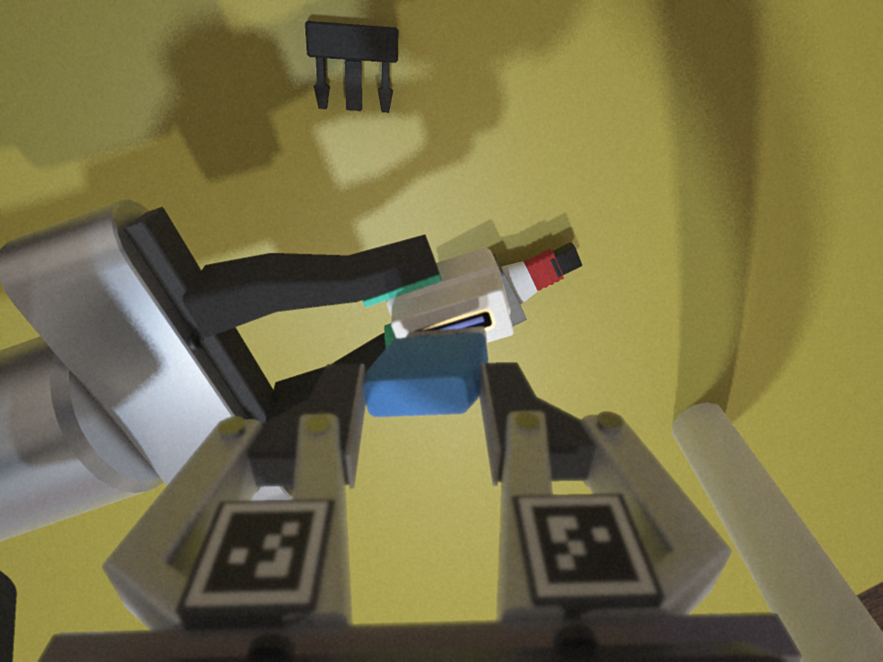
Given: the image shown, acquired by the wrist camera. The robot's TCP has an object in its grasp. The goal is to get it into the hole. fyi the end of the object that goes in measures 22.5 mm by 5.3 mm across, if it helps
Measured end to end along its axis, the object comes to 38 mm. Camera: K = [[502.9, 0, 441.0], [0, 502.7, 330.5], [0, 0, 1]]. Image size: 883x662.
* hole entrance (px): (453, 329)
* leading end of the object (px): (446, 338)
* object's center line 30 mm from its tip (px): (422, 382)
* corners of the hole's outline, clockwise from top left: (413, 332), (489, 309), (493, 325), (419, 348)
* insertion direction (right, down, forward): [-0.08, -0.50, 0.86]
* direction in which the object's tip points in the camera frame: [0.19, -0.32, 0.93]
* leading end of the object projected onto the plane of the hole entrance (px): (445, 329)

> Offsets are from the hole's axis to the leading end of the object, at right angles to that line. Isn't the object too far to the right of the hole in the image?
No

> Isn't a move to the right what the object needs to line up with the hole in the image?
Yes

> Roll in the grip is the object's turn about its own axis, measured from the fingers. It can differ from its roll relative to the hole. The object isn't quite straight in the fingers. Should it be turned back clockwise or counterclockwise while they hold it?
It should be turned back clockwise, 8 degrees.

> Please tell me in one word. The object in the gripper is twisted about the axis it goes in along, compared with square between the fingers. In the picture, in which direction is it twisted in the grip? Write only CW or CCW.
CCW

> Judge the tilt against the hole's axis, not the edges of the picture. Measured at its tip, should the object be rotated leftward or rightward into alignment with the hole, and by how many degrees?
Leftward, 13°

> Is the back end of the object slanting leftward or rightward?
It slants leftward.

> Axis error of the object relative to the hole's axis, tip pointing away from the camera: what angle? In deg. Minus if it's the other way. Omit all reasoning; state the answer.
13

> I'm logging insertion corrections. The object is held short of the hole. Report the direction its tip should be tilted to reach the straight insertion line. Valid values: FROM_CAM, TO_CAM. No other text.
TO_CAM

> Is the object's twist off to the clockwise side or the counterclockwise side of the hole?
clockwise

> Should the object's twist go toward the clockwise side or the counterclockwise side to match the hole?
counterclockwise
